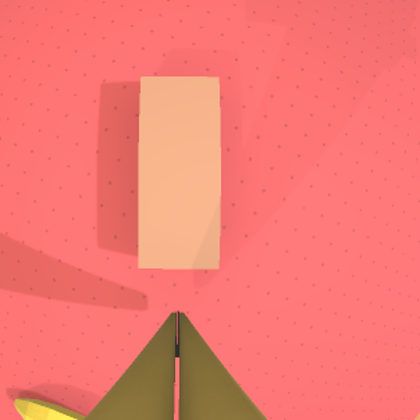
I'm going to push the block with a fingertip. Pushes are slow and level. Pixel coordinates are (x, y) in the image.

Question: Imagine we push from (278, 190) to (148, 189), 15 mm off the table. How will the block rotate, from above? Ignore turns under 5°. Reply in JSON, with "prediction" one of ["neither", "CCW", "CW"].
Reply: {"prediction": "CW"}

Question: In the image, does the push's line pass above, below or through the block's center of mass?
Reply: Below it

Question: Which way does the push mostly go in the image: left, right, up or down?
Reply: left
